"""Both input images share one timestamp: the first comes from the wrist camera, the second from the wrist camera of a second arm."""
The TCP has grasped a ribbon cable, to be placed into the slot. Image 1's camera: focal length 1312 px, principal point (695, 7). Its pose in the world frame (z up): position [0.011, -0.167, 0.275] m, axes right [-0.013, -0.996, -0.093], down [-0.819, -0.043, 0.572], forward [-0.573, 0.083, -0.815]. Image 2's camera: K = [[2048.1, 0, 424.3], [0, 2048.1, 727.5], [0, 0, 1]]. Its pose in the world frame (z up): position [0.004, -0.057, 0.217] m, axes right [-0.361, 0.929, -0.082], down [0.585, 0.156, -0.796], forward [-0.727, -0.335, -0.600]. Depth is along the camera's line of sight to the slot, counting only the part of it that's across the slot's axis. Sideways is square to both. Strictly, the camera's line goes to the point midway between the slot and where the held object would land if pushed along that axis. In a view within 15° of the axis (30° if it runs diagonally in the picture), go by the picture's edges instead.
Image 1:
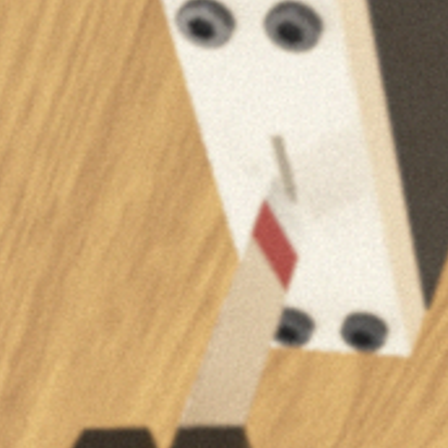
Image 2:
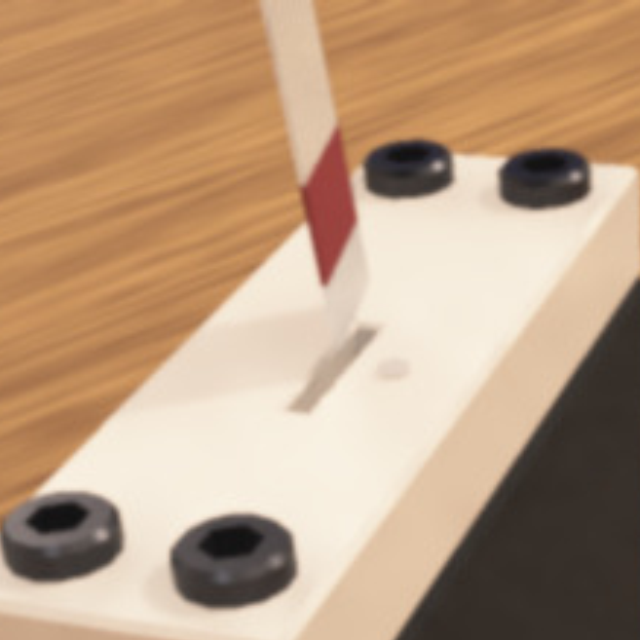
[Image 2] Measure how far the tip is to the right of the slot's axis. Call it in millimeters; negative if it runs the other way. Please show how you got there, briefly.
Tip at (353, 314), slot at (332, 365)
Gap along the axis ≈ 1.3 mm
Pushed straight in, it lands at (355, 333)
Its miss has a component of 26.6 px to the right
Scale that way ≈ 16.74 px/mm
Offset = 26.6 / 16.74 = 1.6 mm
=> 1.6
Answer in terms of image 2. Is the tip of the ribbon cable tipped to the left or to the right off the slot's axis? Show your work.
Tip at (353, 314)
10 mm back along its center line: (319, 153)
If it were straight, that would be at (335, 154)
The difference has a component of 15.9 px to the left
At about 17.45 px/mm, that's 15.9 / 17.45 = 0.9 mm
Its back end leans asin(0.9 / 10) = 5° that way, so its tip points to the right
=> right
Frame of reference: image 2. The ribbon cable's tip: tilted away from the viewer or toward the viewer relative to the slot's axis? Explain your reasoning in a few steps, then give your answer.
If it were straight, the ribbon cable would be seen about 65° from end-on
It's seen about 68° from end-on
Its back end leans 68 - 65 = 3° away from the viewer, so its tip points toward the viewer
=> toward
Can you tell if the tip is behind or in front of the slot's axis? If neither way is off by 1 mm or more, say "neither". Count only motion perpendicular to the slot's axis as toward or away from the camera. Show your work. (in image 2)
Image 2: tip at (353, 314), slot at (332, 365)
Image 1: tip at (289, 204), slot at (284, 171)
Let g be the gap along the axis, d the offset away from image 2's camera, and s the offset to the right in image 2
s ≈ 1.6 mm
In image 2 it looks 2.9 mm out along the axis: 0.89 g + 0.45 d = 2.9
In image 1 it looks 2.4 mm across the axis (right is positive): 0.83 d - 0.56 s = 2.4
Solving: g = 1.3 mm, d = 4.0 mm
=> behind
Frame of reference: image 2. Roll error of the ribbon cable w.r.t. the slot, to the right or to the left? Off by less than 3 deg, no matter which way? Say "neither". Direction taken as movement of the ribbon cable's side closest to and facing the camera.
right
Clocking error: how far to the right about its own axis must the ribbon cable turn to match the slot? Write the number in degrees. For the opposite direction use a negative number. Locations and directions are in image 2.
-13
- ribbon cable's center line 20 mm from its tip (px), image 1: (244, 334)
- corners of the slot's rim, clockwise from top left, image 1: (268, 135), (281, 136), (299, 205), (286, 204)
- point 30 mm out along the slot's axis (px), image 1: (180, 371)
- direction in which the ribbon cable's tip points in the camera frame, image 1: [-0.01, -0.58, 0.82]
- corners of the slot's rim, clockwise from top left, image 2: (356, 323), (380, 325), (307, 411), (281, 408)
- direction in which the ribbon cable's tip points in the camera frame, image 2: [0.18, 0.81, 0.56]
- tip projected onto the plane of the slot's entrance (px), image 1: (293, 197)
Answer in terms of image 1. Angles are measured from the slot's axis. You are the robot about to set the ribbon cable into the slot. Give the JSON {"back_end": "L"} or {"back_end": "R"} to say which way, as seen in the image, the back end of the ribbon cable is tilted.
{"back_end": "R"}
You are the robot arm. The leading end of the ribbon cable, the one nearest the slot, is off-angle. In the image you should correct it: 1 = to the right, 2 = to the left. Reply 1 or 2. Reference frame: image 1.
1
